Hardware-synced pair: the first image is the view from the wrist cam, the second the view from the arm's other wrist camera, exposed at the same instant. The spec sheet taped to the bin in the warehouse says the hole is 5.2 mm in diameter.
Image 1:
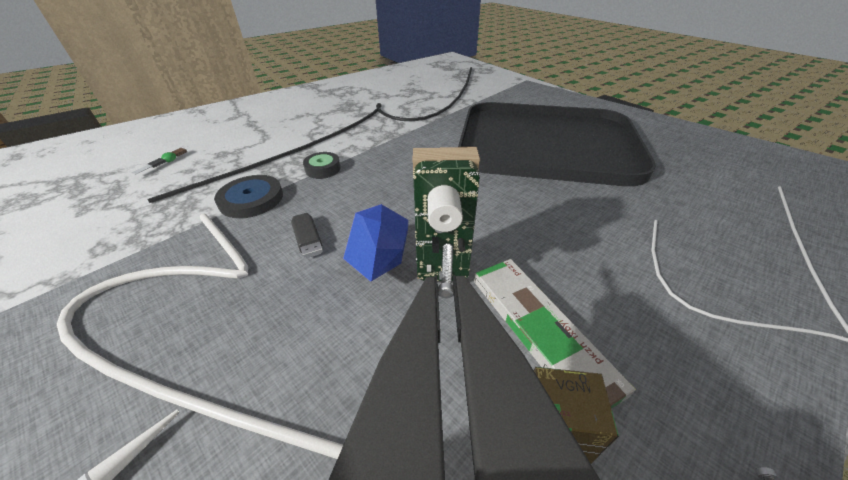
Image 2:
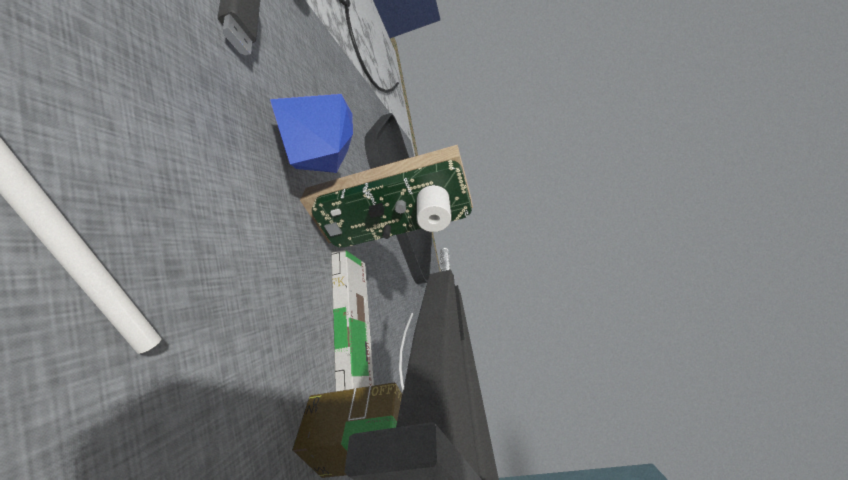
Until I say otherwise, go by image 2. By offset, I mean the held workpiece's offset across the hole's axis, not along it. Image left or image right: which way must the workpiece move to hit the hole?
Image left
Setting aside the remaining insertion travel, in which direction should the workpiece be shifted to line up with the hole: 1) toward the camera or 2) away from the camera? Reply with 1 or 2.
2
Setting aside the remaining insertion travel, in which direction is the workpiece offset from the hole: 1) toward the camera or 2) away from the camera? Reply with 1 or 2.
1
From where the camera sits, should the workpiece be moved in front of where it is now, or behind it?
behind
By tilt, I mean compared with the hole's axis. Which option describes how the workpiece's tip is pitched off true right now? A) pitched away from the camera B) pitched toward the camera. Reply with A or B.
A
